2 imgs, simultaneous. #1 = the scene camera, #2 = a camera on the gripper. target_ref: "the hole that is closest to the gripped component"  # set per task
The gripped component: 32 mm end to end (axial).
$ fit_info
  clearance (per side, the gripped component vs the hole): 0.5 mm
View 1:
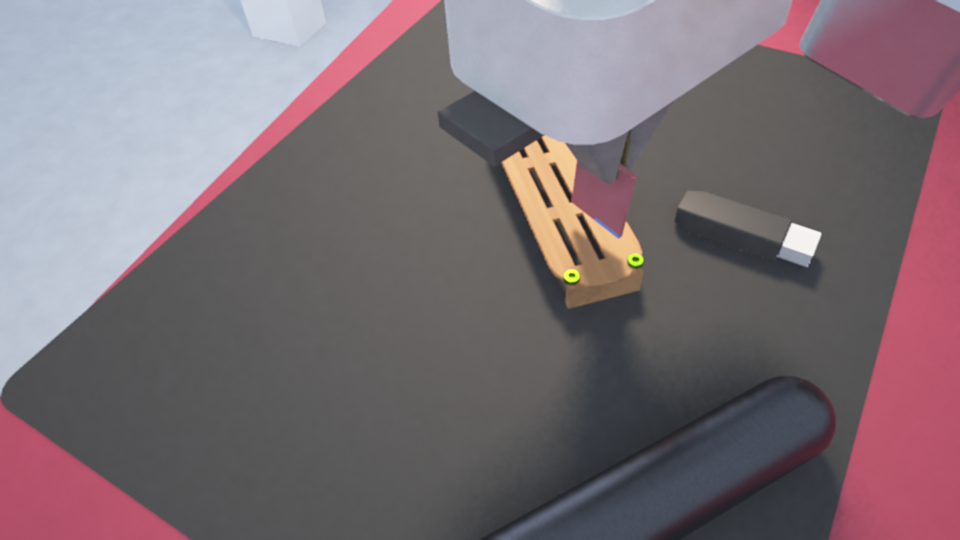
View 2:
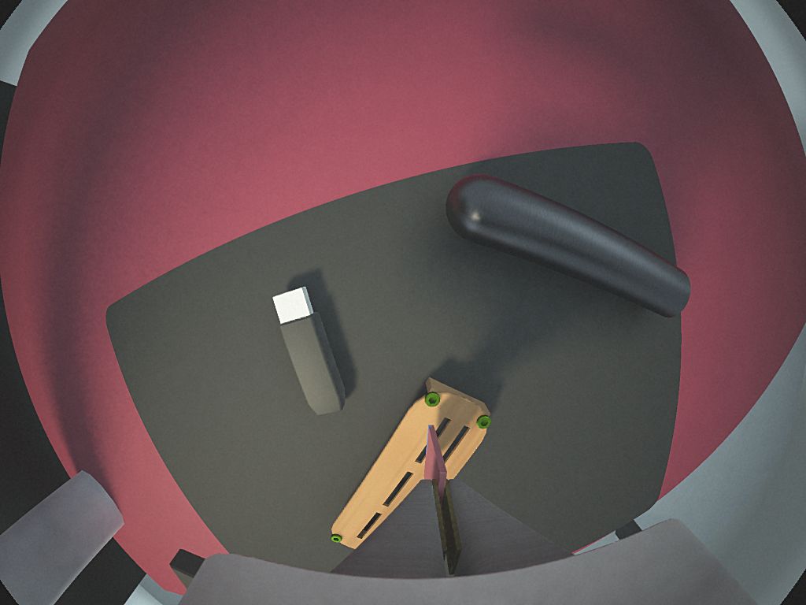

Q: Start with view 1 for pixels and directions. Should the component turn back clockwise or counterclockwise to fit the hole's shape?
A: clockwise
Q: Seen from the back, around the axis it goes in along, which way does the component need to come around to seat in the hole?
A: Clockwise
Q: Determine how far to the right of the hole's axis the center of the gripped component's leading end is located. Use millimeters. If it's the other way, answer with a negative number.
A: +1.4
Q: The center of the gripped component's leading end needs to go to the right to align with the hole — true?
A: No
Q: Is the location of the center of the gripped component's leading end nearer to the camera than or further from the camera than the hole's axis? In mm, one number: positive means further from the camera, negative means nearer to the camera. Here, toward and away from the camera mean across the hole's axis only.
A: +1.7
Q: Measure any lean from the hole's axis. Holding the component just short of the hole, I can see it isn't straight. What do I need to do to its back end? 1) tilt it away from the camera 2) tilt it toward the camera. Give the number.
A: 1
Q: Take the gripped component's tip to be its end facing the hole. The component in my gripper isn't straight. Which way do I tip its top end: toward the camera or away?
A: Away from the camera.
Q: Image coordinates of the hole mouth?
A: [590, 235]
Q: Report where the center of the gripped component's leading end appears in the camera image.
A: [596, 219]
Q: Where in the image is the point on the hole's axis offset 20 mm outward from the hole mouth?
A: [594, 197]
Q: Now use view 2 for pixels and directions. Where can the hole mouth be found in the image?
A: [432, 441]
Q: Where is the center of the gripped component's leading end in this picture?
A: [428, 451]
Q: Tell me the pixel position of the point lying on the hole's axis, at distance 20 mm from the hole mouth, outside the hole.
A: [437, 471]
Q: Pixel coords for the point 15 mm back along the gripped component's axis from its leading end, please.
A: [433, 472]
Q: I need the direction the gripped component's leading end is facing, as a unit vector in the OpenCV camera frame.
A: [-0.02, -0.06, 1.00]
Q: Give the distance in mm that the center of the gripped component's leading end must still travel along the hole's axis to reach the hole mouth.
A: 7.3 mm
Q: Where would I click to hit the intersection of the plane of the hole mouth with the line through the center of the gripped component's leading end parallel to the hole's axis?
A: [427, 441]
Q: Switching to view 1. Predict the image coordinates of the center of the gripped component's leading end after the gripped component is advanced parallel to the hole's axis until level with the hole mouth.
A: [594, 232]
